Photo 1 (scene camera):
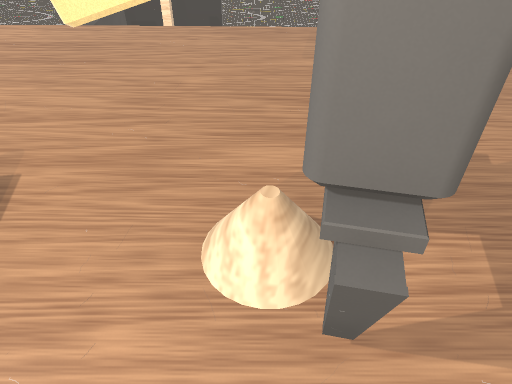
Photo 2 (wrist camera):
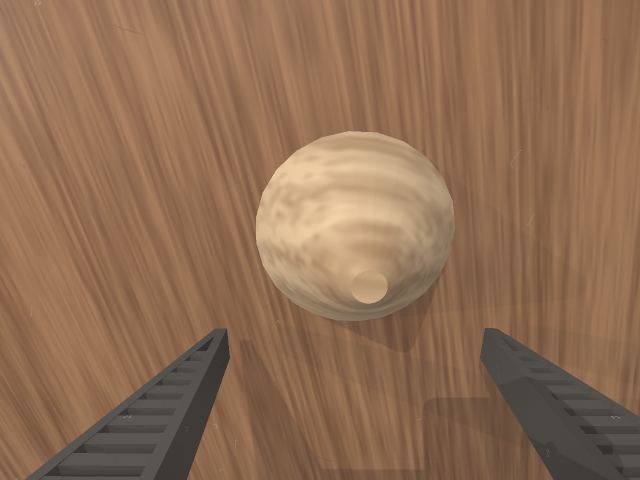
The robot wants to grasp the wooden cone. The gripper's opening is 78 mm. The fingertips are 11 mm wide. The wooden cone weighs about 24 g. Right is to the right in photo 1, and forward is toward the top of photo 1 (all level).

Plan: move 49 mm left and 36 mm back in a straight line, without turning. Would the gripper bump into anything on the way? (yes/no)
yes
